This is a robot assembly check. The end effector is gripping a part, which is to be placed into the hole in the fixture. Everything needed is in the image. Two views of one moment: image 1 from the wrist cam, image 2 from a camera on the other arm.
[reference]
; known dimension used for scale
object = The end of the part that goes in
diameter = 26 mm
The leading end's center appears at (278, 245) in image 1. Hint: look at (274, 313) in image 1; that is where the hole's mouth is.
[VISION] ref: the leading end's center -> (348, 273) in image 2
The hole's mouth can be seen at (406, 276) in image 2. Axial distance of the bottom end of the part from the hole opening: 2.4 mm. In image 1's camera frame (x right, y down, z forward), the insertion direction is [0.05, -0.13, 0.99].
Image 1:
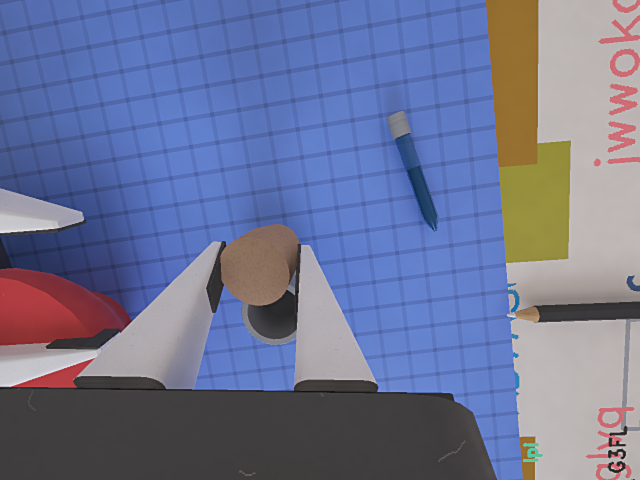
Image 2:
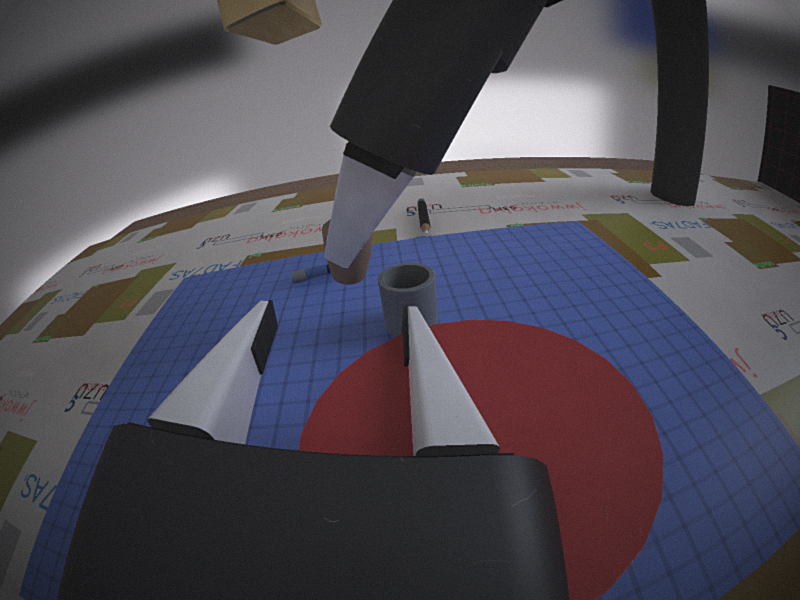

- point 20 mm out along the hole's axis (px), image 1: (265, 330)
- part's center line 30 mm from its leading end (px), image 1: (254, 271)
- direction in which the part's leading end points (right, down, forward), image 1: [0.18, -0.31, 0.93]
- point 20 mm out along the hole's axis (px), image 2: (402, 244)
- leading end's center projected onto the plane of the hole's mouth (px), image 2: (349, 277)
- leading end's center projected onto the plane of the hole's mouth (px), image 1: (279, 244)

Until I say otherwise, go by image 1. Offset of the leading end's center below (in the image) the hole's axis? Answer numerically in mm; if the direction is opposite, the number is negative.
-33.6

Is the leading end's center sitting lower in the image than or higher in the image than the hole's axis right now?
higher

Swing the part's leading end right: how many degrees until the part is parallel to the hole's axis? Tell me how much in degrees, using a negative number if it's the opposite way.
-8

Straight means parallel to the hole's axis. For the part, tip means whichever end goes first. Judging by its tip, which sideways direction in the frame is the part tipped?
Right

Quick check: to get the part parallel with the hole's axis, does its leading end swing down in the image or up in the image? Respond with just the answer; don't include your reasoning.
down

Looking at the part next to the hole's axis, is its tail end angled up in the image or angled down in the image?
down
